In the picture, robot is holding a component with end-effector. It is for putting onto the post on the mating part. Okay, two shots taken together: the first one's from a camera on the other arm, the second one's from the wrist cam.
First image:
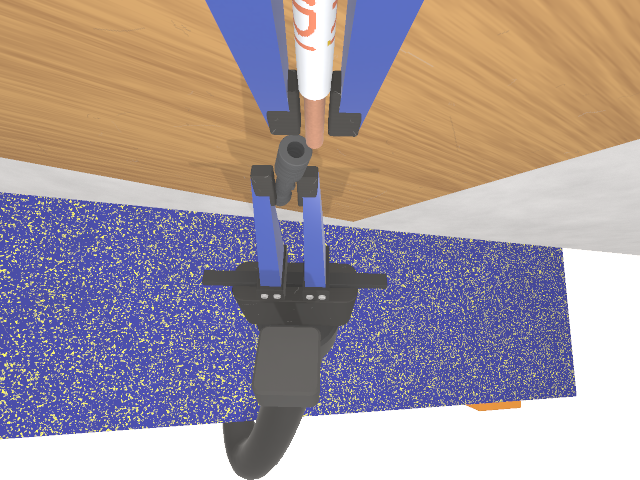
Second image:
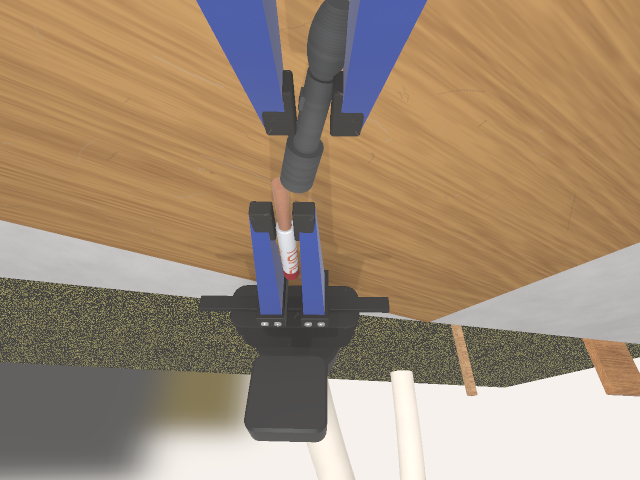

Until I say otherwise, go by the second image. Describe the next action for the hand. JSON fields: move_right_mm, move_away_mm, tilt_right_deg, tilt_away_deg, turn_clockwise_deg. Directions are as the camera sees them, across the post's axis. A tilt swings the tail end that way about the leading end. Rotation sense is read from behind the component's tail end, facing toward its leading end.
{"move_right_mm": -6.3, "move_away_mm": 2.5, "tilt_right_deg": -12, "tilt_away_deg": 1, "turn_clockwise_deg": 0}
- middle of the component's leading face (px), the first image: [295, 149]
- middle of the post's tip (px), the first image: [314, 140]
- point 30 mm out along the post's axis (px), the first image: [314, 175]
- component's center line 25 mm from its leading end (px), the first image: [286, 175]
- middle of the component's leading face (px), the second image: [296, 180]
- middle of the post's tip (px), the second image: [279, 183]
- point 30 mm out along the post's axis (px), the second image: [270, 115]
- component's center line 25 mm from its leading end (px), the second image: [310, 125]
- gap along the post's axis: 3.5 mm
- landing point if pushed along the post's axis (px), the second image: [296, 187]
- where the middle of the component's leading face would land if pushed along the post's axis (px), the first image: [295, 144]

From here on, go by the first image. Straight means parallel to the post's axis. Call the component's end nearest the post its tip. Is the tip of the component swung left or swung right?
It's swung right.

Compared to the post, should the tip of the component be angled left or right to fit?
Left.
